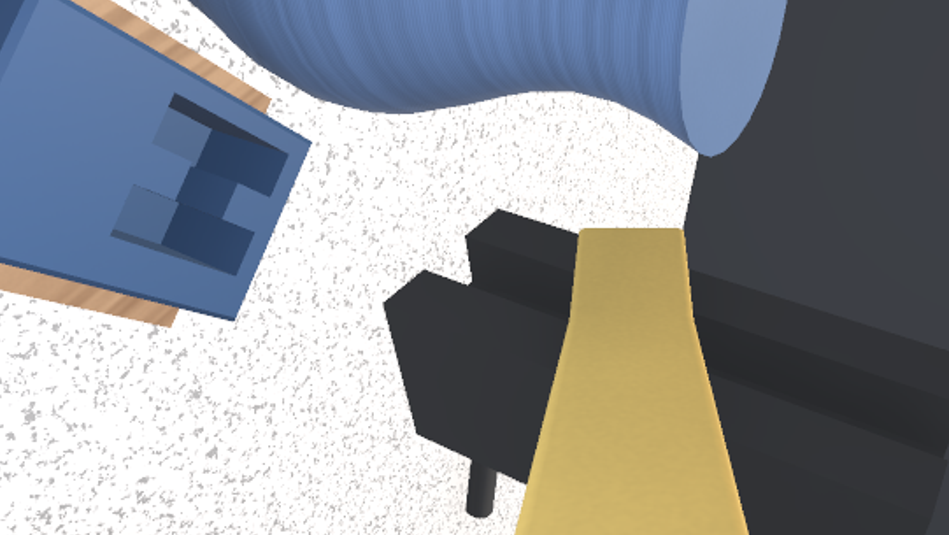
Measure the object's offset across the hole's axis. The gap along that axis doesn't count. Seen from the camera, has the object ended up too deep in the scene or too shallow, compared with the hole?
Too shallow

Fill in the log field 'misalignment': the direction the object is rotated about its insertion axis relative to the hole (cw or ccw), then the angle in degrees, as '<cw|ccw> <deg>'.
cw 41

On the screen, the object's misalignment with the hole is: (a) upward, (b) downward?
(b) downward

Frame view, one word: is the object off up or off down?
down

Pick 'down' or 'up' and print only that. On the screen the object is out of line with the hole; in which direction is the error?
down

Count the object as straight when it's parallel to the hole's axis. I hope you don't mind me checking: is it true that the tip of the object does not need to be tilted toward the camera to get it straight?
Yes

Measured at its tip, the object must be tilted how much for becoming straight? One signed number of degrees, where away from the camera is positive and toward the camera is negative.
+2°
